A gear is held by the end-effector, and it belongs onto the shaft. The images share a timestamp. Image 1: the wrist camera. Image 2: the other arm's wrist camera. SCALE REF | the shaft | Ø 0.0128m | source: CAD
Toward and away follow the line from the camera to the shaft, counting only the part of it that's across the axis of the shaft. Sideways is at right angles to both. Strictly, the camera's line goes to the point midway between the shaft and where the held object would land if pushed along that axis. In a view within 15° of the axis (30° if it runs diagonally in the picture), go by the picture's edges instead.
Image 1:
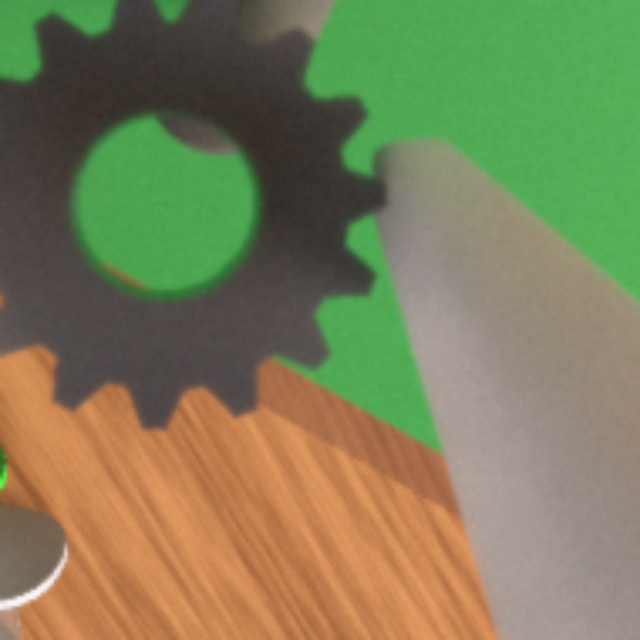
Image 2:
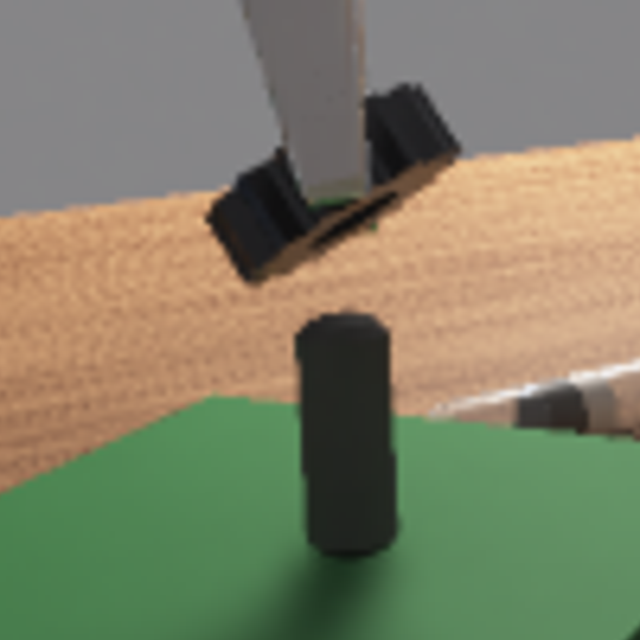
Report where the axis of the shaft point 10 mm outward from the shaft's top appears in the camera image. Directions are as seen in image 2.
[337, 247]
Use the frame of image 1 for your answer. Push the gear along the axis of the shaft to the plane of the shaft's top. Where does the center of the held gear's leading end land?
[208, 126]
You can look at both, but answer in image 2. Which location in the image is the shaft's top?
[341, 319]
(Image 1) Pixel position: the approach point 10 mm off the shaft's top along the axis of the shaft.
[177, 154]
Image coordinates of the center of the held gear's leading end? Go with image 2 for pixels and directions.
[355, 219]
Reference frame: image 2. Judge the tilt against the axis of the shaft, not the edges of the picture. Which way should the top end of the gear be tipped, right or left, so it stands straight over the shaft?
It should be tipped right.
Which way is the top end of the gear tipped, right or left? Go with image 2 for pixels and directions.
It's tipped left.
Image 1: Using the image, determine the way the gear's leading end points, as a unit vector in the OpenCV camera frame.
[-0.10, 0.01, 1.00]
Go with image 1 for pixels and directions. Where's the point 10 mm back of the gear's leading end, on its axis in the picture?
[166, 205]
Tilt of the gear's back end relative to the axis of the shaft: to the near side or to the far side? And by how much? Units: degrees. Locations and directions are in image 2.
19° to the far side
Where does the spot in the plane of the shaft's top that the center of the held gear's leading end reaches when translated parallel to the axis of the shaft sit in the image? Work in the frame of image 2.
[360, 319]
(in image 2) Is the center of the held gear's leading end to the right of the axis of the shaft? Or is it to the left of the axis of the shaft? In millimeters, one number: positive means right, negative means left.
2.6
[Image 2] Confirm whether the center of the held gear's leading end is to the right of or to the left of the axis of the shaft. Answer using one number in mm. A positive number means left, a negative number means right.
-2.6
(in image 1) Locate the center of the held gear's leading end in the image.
[166, 203]
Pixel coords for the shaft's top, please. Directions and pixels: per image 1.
[207, 101]
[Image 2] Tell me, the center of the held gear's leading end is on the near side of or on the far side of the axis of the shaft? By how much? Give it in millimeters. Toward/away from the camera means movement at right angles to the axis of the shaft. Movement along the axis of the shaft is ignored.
0.2 mm to the near side
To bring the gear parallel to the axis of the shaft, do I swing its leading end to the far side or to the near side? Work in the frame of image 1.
Near side
